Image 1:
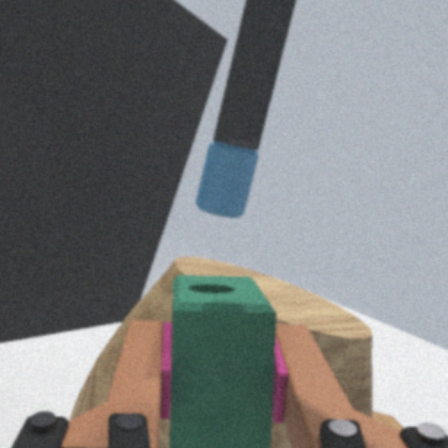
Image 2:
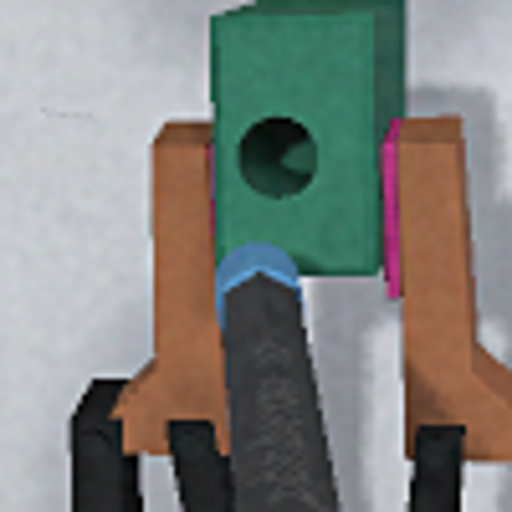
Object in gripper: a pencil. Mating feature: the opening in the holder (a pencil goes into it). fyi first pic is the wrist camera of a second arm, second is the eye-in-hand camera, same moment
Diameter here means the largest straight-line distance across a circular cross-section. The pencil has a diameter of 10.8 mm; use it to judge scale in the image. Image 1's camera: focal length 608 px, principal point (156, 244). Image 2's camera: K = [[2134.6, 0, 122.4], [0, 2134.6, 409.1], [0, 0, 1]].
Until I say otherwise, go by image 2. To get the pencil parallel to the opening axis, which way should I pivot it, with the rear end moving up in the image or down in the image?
up

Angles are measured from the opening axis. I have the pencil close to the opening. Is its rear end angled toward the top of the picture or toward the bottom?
Bottom

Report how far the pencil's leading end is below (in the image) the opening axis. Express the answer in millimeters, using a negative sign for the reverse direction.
13.6

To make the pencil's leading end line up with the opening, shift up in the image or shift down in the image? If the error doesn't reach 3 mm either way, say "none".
up

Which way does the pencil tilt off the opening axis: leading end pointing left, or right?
left

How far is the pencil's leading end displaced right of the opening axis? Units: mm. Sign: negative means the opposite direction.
0.7

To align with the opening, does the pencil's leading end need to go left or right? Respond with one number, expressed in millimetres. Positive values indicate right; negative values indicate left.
-0.7

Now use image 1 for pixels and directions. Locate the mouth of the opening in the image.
(211, 288)

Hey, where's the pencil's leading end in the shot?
(218, 212)

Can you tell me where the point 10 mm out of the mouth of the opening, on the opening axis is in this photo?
(212, 247)

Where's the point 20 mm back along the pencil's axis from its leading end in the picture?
(241, 120)

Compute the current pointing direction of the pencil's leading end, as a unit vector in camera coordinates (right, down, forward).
[-0.21, 0.95, 0.22]

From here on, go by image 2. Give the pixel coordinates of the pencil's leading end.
(256, 281)

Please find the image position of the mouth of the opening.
(277, 157)

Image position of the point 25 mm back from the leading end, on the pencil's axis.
(263, 337)

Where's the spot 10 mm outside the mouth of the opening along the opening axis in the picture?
(265, 167)

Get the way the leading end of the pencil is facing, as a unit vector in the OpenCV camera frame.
[0.03, -0.32, 0.95]

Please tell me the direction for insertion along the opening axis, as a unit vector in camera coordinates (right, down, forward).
[0.23, -0.24, 0.94]

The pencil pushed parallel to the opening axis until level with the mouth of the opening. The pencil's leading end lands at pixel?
(280, 255)

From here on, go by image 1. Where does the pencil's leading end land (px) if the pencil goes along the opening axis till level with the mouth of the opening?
(215, 301)
